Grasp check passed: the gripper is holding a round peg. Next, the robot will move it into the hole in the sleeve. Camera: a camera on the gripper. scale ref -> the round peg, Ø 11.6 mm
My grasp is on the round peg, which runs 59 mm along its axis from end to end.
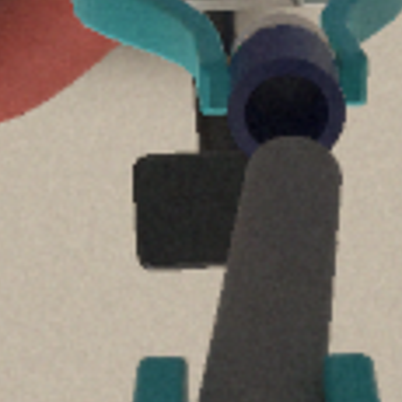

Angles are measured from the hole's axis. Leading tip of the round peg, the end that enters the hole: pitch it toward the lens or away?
Away
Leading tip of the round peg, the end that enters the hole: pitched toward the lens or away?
Toward the lens
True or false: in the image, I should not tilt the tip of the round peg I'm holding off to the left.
False
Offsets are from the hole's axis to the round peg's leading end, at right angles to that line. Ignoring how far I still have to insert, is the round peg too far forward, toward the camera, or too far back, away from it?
It's too far forward.
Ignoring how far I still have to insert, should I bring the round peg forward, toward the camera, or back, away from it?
I should bring it back.
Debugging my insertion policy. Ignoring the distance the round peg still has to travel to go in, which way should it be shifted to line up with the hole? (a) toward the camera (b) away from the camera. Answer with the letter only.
b
